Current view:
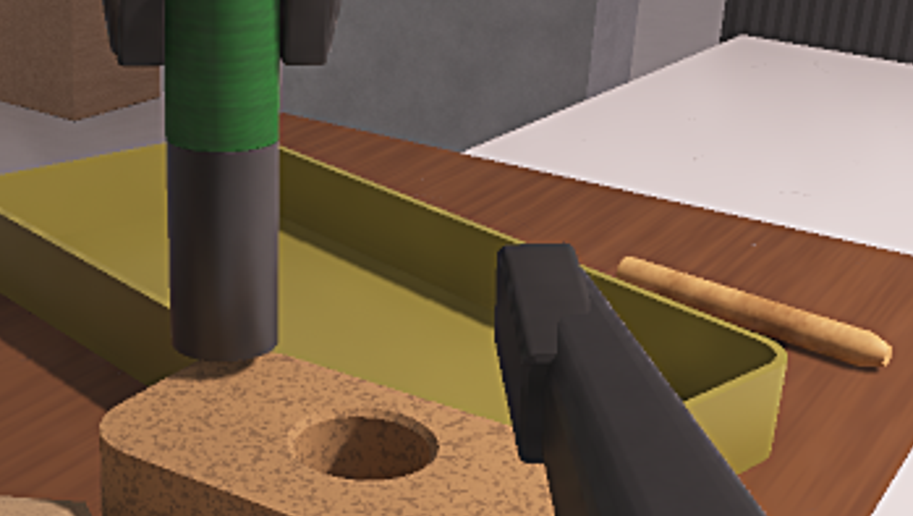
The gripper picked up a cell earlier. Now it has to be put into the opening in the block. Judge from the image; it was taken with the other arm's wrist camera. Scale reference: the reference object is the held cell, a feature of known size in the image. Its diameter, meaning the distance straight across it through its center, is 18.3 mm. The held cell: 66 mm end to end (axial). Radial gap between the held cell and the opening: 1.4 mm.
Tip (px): (225, 342)
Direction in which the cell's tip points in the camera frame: [-0.02, 0.94, 0.35]
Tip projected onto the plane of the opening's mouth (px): (224, 358)
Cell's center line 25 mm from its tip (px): (223, 201)

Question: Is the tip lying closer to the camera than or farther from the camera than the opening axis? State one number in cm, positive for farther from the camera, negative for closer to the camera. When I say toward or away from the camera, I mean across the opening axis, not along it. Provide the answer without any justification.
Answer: +2.83

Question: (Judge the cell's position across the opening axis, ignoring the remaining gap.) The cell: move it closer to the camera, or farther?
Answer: Closer
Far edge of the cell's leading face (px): (228, 322)
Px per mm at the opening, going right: 6.5
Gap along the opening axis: 0.29 cm

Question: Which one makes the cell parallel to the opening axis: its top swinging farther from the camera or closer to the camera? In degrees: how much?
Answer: 2° closer

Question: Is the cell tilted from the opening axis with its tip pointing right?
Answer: Yes

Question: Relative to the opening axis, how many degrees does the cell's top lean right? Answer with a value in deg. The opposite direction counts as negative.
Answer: -2
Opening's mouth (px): (362, 442)
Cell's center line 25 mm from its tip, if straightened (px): (227, 203)
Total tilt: 3°
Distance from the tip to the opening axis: 3.63 cm
